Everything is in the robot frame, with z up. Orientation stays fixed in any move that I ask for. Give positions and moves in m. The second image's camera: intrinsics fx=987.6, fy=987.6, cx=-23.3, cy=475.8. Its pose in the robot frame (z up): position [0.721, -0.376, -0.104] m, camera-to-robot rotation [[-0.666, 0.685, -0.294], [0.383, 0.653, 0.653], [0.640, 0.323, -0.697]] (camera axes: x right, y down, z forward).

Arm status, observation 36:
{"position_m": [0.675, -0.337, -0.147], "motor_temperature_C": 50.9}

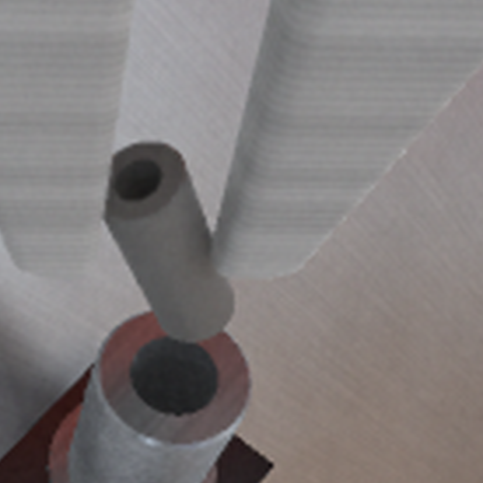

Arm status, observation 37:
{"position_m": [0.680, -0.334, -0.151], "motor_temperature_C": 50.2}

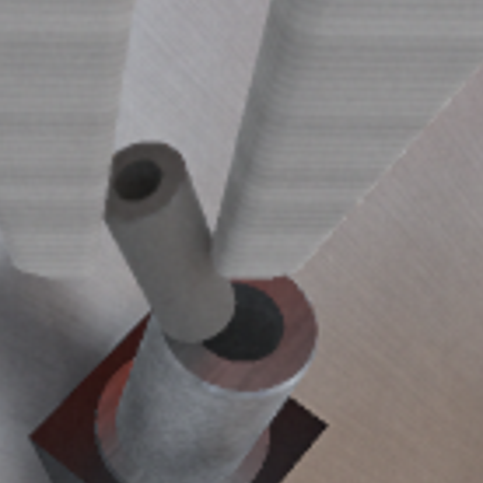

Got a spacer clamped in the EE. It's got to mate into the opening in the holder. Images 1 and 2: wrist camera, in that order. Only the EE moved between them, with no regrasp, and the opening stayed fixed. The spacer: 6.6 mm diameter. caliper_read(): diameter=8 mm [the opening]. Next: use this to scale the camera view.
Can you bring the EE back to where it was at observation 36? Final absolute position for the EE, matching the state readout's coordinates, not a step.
[0.675, -0.337, -0.147]

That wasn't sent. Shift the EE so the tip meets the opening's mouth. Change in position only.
[-0.002, 0.003, 0.002]

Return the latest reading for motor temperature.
50.2 C
